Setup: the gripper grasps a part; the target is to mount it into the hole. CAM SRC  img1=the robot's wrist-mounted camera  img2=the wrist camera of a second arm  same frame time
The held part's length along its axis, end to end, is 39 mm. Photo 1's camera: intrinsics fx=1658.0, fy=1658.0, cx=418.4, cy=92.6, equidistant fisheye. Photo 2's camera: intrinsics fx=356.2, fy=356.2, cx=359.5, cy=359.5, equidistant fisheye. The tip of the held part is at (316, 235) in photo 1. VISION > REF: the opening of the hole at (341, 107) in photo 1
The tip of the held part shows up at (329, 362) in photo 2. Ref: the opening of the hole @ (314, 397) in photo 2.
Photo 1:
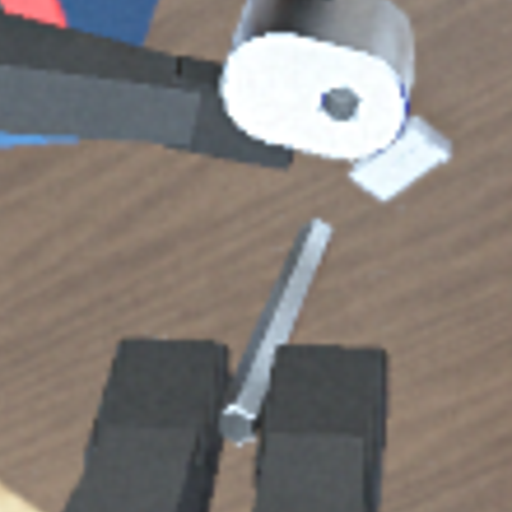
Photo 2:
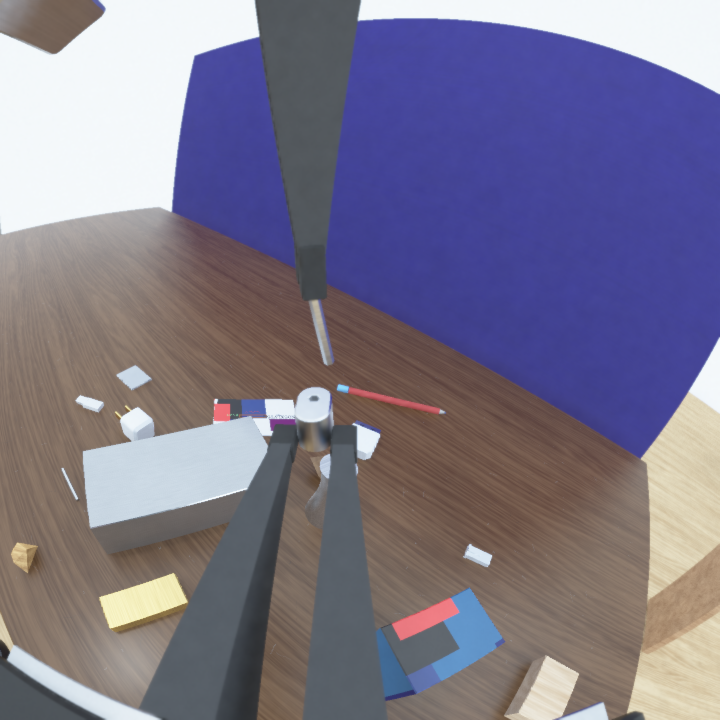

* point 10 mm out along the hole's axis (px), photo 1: (333, 153)
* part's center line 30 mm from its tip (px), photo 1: (258, 373)
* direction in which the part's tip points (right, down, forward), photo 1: [0.11, -0.32, 0.94]
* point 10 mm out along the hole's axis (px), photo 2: (312, 376)
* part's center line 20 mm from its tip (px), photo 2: (317, 314)
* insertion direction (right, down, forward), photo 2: [0.00, 0.85, 0.52]
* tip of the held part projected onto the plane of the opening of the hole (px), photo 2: (331, 397)
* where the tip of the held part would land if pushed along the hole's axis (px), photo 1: (329, 158)
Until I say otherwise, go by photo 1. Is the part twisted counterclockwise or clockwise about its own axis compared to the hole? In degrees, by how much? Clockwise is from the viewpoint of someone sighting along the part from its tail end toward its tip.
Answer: Can't tell exactly from this view: probably between 3° counterclockwise and 35° counterclockwise. I'd look again from closer, or from another side.
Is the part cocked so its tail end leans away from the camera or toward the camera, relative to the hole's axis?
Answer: toward
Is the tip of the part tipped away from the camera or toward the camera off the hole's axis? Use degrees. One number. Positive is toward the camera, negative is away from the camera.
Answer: -8
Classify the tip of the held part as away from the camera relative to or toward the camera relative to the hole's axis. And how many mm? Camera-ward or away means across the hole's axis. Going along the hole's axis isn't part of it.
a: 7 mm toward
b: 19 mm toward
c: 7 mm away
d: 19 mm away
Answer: c
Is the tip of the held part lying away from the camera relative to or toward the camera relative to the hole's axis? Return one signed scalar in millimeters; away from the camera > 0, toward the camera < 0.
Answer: 7
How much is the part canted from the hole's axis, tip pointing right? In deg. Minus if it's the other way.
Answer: 6
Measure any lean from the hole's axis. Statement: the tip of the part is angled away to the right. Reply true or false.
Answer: true
